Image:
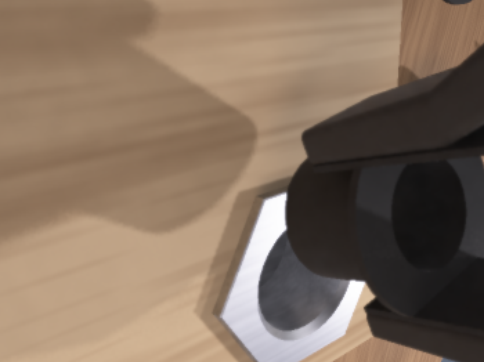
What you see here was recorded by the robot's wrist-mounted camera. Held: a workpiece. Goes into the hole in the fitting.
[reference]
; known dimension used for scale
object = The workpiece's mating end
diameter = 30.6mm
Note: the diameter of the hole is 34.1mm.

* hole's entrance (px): (310, 276)
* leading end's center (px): (335, 213)
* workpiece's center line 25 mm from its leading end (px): (423, 212)
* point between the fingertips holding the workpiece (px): (374, 216)
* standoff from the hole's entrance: 12.3 mm
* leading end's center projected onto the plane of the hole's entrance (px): (298, 200)
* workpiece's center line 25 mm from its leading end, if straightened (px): (428, 245)
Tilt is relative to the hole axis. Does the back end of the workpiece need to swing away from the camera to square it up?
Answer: Yes
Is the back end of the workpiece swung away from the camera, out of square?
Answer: No
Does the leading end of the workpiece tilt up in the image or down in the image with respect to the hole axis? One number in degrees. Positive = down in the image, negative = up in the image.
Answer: +13
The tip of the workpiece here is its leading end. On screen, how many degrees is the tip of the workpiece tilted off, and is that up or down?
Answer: 13°, down
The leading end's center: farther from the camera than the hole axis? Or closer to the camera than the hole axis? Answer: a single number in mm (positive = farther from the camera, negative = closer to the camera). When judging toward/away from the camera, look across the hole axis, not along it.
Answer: -16.1
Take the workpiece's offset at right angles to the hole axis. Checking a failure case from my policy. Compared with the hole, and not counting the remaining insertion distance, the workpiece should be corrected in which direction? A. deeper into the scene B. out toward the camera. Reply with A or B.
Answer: A
